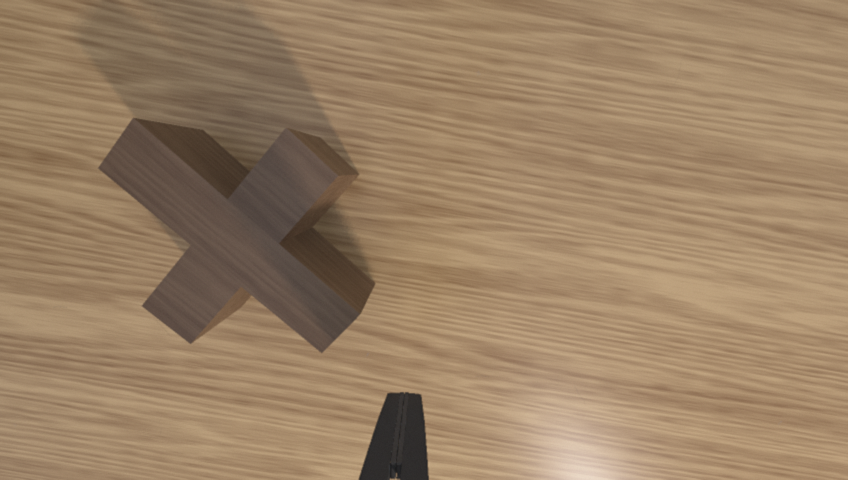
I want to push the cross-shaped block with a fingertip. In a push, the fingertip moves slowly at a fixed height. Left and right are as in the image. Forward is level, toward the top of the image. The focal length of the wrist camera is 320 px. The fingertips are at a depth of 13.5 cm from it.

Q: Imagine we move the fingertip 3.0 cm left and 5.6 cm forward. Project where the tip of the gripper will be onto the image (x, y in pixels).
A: [324, 270]

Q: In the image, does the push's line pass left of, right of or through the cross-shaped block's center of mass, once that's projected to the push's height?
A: Right of it

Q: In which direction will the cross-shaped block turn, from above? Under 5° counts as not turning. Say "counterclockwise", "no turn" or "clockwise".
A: counterclockwise

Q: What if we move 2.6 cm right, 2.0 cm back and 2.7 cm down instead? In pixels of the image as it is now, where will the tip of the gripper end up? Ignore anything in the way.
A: [460, 396]
